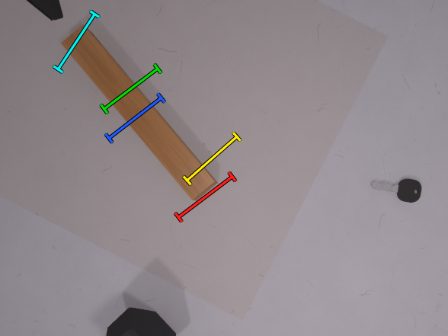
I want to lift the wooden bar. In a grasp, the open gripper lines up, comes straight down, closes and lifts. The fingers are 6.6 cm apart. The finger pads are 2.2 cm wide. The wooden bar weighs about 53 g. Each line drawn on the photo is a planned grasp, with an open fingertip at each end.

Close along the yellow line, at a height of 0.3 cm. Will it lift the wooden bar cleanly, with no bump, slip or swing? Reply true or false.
false
